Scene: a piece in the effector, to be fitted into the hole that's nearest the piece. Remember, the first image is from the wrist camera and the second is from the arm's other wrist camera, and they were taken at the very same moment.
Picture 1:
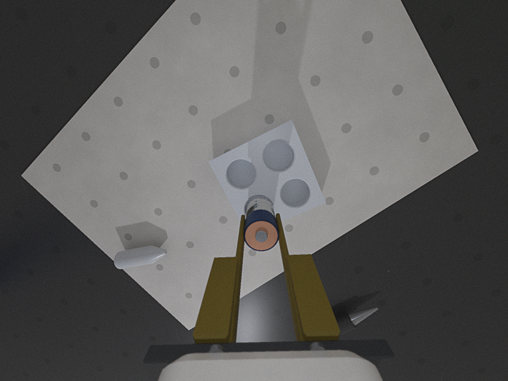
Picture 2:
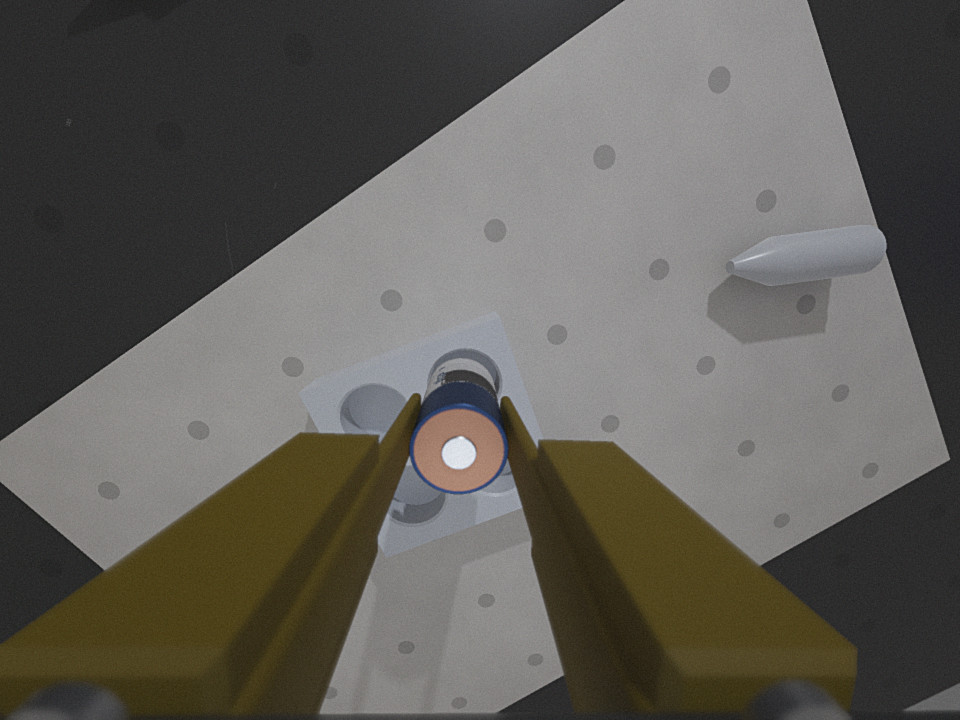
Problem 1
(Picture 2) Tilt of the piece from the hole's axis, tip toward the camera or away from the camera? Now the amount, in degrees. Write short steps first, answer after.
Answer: If it were straight, the piece would be seen about 19° from end-on
It's seen about 19° from end-on
Its back end leans 19 - 19 = 0°
Final answer: 0°

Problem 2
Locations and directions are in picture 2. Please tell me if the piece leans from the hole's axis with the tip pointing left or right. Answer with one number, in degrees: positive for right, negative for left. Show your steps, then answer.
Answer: Tip at (461, 390)
50 mm back along its center line: (459, 451)
If it were straight, that would be at (465, 451)
The difference has a component of 6.7 px left
At about 3.84 px/mm, that's 6.7 / 3.84 = 1.7 mm
Its back end leans asin(1.7 / 50) = 2° that way, so its tip points right
Final answer: 2

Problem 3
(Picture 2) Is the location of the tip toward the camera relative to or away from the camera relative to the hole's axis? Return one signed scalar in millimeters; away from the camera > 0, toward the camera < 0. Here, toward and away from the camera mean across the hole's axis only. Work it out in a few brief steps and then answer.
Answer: Picture 2: tip at (461, 390), hole at (465, 385)
Picture 1: tip at (260, 210), hole at (258, 209)
Let g be the gap along the axis, d the offset away from picture 2's camera, and s the offset to the right in picture 2
s ≈ -1.6 mm
In picture 2 it looks 1.8 mm out along the axis: 0.31 g + 0.95 d + 0.02 s = 1.8
In picture 1 it looks 1.0 mm out along the axis: 0.36 g - 0.91 d + 0.21 s = 1.0
Solving: g = 4.7 mm, d = 0.4 mm
Final answer: 0.4
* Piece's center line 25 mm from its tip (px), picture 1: (260, 221)
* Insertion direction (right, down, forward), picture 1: [0.05, -0.27, 0.96]
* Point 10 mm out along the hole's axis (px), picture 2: (465, 393)
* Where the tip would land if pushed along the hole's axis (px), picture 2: (461, 386)
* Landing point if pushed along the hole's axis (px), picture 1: (260, 208)

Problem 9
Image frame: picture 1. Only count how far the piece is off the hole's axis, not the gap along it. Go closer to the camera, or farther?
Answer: Farther.

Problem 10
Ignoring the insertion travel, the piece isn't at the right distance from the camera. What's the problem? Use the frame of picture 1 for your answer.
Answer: It's too close to the camera.
